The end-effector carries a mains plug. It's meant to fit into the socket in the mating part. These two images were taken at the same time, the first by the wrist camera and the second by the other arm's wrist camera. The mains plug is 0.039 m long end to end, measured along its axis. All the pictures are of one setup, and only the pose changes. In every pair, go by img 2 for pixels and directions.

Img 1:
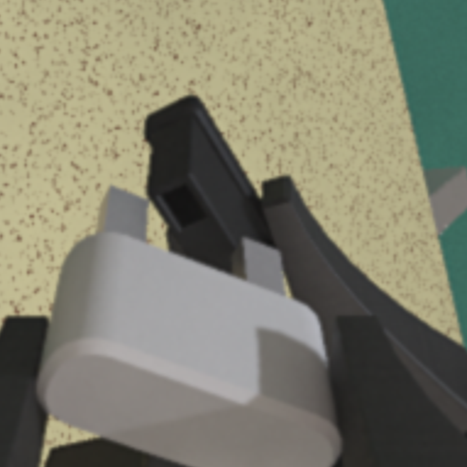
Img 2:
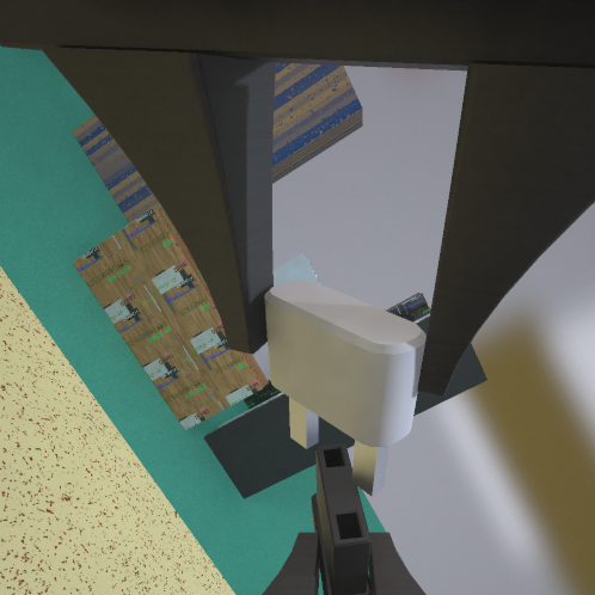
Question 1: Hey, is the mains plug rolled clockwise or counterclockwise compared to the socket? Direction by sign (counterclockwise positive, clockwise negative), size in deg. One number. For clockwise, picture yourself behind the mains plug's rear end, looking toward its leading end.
36
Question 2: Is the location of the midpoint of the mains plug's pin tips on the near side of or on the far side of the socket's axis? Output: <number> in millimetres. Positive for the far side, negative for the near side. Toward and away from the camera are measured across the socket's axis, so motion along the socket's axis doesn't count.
8
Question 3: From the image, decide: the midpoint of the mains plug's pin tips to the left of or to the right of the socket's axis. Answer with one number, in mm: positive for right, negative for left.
-2
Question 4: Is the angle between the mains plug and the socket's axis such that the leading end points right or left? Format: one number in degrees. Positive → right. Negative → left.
-1
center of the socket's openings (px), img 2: (340, 487)
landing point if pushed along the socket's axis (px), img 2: (334, 464)

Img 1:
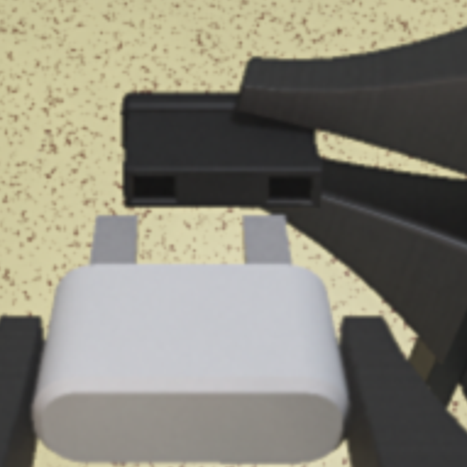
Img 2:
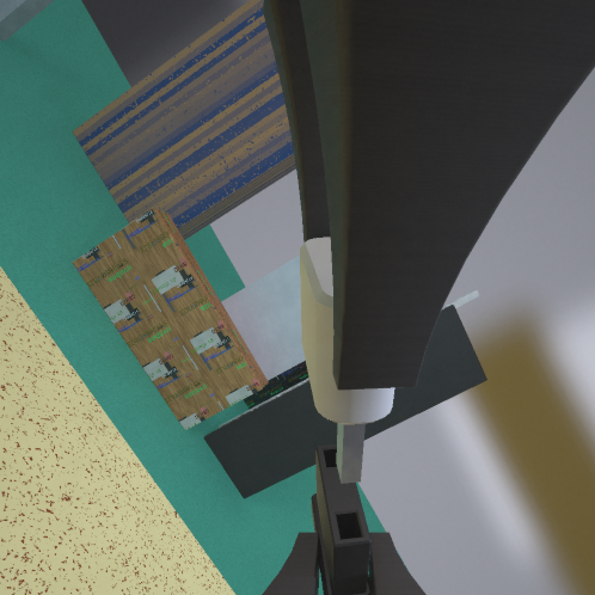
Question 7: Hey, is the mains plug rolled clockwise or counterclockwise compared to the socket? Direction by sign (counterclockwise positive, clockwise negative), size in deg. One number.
0
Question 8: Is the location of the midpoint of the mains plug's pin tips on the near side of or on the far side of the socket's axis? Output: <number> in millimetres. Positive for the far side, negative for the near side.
5
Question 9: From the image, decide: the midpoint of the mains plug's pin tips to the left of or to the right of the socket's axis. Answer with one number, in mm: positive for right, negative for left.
-1
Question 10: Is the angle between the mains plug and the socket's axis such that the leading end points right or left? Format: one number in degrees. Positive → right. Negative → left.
0
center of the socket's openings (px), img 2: (340, 487)
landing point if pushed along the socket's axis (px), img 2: (338, 472)

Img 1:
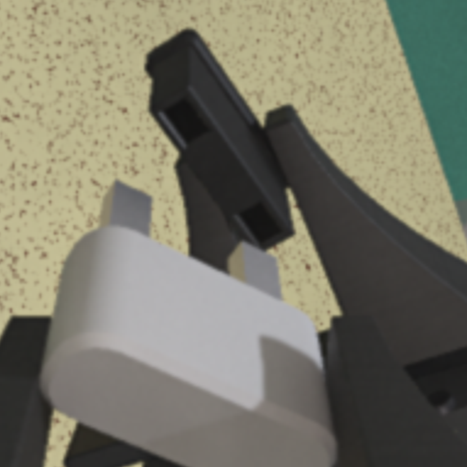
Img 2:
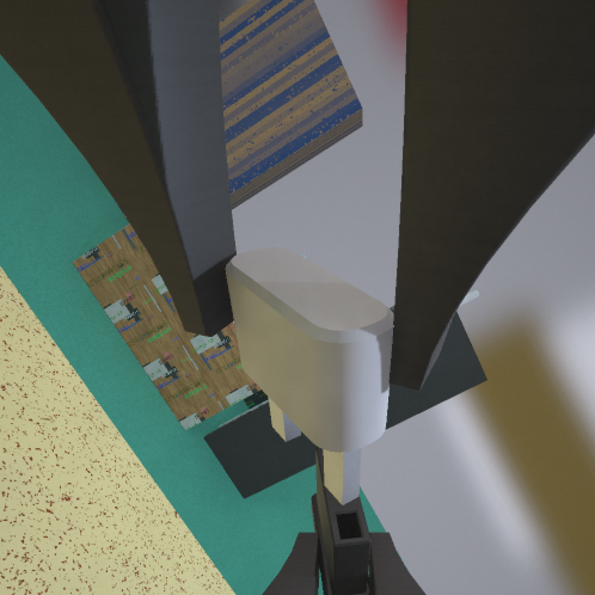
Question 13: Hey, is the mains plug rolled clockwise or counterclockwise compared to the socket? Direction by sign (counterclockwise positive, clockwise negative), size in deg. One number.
26
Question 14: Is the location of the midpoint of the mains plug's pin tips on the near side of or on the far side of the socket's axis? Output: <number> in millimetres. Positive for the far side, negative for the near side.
-1
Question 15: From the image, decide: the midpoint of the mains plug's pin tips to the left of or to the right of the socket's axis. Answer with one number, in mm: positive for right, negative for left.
-6
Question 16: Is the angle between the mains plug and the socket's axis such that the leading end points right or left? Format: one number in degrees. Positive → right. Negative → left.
1
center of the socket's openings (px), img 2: (340, 487)
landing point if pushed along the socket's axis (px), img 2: (312, 491)
